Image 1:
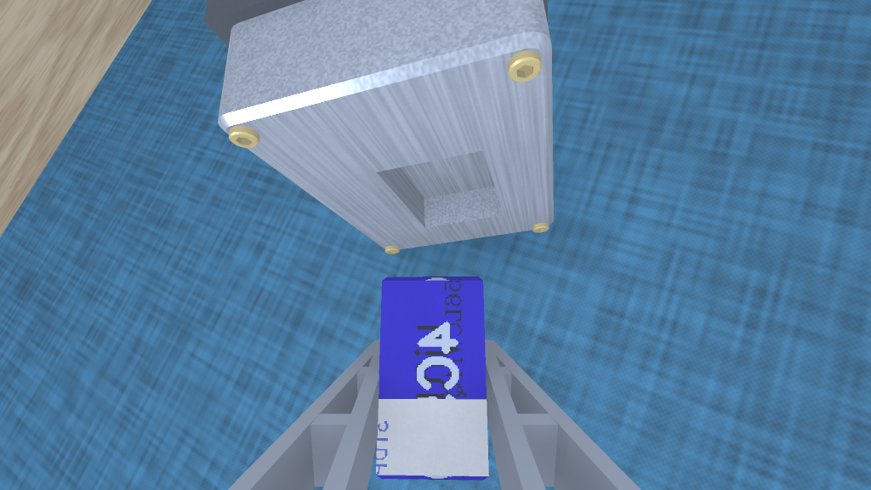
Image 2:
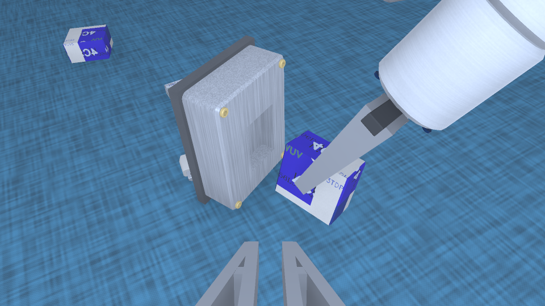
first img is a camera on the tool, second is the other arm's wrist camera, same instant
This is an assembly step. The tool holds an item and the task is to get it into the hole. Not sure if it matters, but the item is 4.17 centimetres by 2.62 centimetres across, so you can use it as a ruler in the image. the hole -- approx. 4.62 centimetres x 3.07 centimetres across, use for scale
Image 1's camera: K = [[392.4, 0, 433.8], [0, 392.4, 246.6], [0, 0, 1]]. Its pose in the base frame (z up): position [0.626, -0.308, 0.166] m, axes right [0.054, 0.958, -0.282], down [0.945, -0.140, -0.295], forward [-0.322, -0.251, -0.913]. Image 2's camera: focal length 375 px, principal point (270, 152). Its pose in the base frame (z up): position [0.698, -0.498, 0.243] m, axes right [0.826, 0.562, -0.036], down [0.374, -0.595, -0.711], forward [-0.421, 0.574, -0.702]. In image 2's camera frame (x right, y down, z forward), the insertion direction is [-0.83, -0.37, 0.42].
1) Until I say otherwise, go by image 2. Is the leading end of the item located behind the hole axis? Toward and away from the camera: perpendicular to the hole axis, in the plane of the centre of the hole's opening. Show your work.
Image 2: leading end at (290, 159), hole at (261, 139)
Image 1: leading end at (435, 286), hole at (448, 196)
Let g be the gap along the axis, d the offset away from image 2's camera, and s the offset downward in image 2
s ≈ 5.5 mm
In image 2 it looks 24.4 mm out along the axis: 0.89 g + 0.45 d = 24.4
In image 1 it looks -6.1 mm across the axis (right is positive): 0.8 d - 0.61 s = -6.1
Solving: g = 29.2 mm, d = -3.4 mm
Answer: No
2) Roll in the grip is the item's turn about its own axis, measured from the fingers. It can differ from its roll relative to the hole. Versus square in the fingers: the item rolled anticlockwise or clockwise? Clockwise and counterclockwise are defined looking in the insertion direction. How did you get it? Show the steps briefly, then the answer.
Across its leading end, its midline runs from (284, 180) to (296, 137)
Square in the fingers, that would run from (284, 181) to (296, 137)
So it's rolled about 2° anticlockwise
Answer: Anticlockwise
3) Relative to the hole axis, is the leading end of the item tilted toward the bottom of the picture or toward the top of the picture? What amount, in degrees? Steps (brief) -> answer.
Leading end at (290, 159)
30 mm back along its center line: (325, 181)
If it were straight, that would be at (327, 176)
The difference has a component of 4.8 px toward the bottom of the picture
At about 1.47 px/mm, that's 4.8 / 1.47 = 3.3 mm
Its tail end leans asin(3.3 / 30) = 6° that way, so its leading end points toward the top of the picture
Answer: 6° up
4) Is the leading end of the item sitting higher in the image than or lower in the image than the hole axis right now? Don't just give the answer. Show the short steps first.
Leading end at (290, 159), hole at (261, 139)
Gap along the axis ≈ 29.2 mm
Pushed straight in, it lands at (256, 145)
Its miss has a component of 7.4 px toward the bottom of the picture
Scale that way ≈ 1.33 px/mm
Offset = 7.4 / 1.33 = 5.6 mm
Answer: Lower
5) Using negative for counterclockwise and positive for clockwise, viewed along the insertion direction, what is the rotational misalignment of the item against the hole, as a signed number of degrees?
+14°
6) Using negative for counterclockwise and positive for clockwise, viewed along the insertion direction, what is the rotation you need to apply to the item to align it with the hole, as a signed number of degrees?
-14°
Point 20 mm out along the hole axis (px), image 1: (452, 254)
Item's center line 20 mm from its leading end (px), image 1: (435, 353)
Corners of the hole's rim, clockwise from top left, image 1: (376, 172), (483, 150), (504, 215), (425, 227)
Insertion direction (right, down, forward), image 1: [-0.05, -0.95, 0.32]
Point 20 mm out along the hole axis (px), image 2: (284, 148)
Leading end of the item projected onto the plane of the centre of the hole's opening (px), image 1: (430, 201)
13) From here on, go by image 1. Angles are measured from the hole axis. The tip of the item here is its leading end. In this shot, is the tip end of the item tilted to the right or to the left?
It's tilted to the right.
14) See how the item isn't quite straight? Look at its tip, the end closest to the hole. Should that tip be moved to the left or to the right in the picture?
Left
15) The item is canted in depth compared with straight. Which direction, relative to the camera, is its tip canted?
Toward the camera
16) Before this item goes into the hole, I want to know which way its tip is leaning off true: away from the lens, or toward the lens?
Toward the lens
